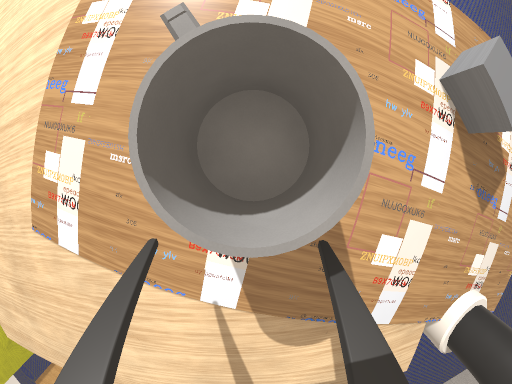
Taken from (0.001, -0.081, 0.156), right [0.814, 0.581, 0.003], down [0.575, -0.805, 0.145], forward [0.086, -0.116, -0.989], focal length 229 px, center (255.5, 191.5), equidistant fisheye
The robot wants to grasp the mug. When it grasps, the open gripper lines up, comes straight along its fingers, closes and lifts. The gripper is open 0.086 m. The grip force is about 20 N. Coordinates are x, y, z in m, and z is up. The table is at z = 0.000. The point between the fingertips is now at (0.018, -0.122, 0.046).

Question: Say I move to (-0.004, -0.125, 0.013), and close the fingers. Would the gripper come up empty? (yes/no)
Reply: yes
